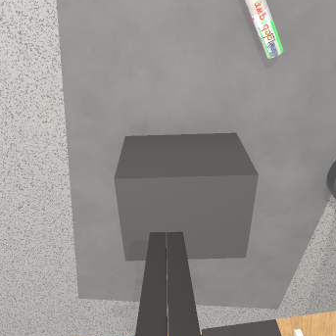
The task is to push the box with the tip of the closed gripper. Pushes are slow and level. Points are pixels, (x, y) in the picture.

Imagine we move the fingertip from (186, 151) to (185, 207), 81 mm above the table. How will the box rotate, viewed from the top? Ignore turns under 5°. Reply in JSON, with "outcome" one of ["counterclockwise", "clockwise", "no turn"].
{"outcome": "no turn"}
